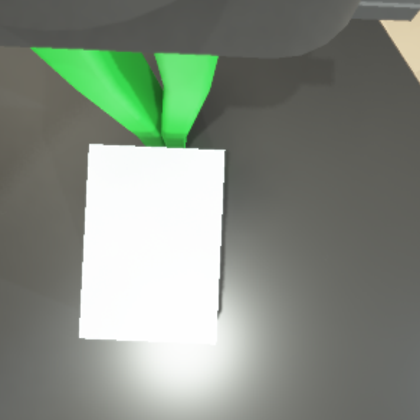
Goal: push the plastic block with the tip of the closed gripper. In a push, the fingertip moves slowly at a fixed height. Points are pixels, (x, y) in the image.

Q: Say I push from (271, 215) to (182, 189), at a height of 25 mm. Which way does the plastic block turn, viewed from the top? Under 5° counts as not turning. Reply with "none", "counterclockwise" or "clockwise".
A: counterclockwise
